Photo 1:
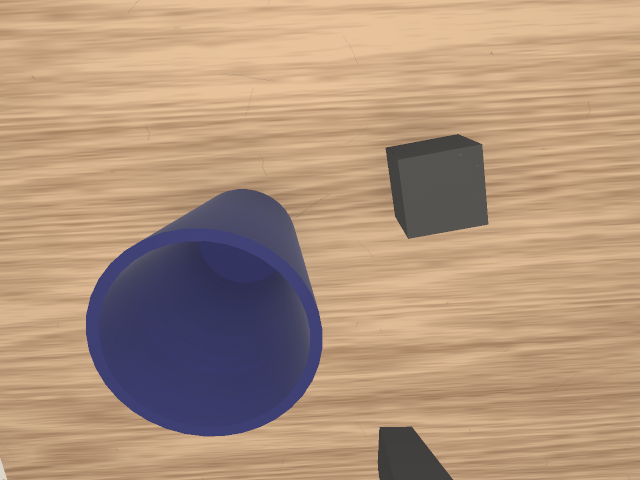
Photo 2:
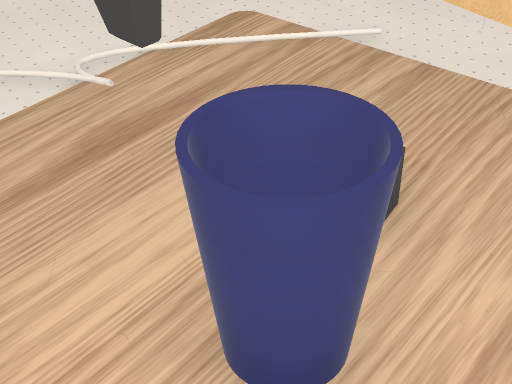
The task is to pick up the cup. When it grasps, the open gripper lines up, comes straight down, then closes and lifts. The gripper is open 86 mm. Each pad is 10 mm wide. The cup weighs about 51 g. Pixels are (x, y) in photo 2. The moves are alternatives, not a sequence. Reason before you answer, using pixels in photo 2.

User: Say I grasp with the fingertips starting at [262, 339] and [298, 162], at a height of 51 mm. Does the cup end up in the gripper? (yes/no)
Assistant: Way in: clear.
The fingers overlap it by 37 mm from their tips.
Width at the pads: 64 mm
Once gripped, the pads press on it head-on.
Weight: about 51 g
Center of mass: [286, 255], 2 mm horizontally from the middle of where it's gripped
The pads can hold that.
Answer: yes

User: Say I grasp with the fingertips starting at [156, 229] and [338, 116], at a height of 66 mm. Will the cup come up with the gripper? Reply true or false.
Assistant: Way in: clear.
The fingers overlap it by 21 mm from their tips.
Width at the pads: 60 mm
Once gripped, the pads press on it about 20° from head-on.
Weight: about 51 g
Center of mass: [286, 255], 18 mm horizontally from the middle of where it's gripped
The pads can hold that.
Answer: true

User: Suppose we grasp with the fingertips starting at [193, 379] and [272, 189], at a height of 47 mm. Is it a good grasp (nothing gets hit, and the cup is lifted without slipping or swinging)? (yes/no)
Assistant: Way in: a finger hits the cup at [280, 90].
Answer: no

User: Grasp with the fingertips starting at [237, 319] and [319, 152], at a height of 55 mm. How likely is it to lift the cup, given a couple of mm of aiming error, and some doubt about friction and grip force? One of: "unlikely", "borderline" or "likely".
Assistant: Way in: clear.
The fingers overlap it by 33 mm from their tips.
Width at the pads: 64 mm
Once gripped, the pads press on it head-on.
Weight: about 51 g
Center of mass: [286, 255], 1 mm horizontally from the middle of where it's gripped
The pads can hold that.
Answer: likely

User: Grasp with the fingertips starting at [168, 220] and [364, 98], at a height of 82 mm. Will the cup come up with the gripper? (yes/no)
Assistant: Way in: clear.
The fingers overlap it by 6 mm from their tips.
Width at the pads: 64 mm
Once gripped, the pads press on it head-on.
Weight: about 51 g
Center of mass: [286, 255], 6 mm horizontally from the middle of where it's gripped
The pads can hold that.
Answer: yes
